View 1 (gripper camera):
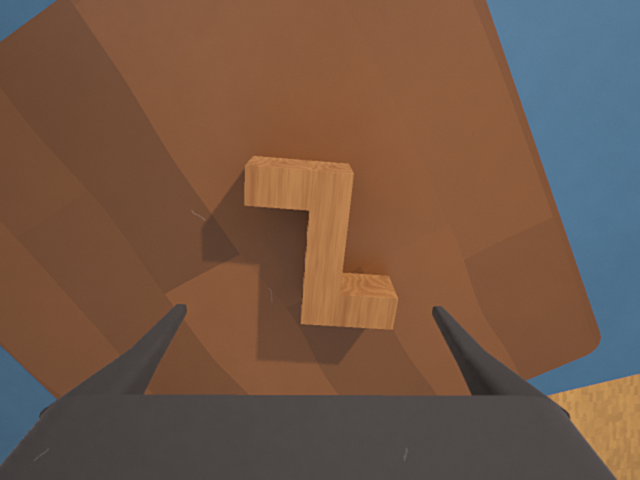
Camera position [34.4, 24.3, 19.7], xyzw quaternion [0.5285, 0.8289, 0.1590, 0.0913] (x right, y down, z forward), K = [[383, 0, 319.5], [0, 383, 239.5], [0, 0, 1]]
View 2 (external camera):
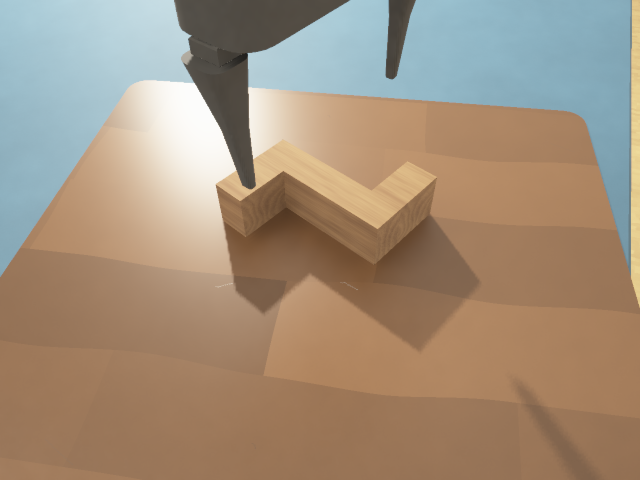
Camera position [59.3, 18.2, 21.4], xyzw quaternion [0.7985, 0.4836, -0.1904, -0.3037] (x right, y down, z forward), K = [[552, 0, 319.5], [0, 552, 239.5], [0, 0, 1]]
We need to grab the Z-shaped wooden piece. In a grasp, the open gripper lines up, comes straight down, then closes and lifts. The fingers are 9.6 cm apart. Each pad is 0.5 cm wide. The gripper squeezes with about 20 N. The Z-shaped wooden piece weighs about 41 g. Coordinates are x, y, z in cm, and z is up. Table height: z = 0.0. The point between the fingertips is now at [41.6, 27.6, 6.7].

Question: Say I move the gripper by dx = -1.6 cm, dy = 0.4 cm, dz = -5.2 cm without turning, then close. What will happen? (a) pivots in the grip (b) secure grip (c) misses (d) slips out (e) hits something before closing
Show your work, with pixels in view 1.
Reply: Open fingertips: [236, 231] and [425, 233]
Their height above the table: 1.5 cm
Way in: clear.
The fingers overlap it by 1.2 cm from their tips.
Width at the pads: 1.8 cm
Once gripped, the pads press on it about 5° from head-on.
Weight: about 41 g
Center of mass: [324, 244], 0.7 cm horizontally from the middle of where it's gripped
The pads can hold that.
Answer: b

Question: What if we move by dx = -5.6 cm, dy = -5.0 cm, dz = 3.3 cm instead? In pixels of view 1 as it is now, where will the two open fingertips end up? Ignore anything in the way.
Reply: [18, 120] and [417, 128]

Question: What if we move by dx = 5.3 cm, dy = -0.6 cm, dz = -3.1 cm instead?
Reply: [161, 355] and [351, 356]
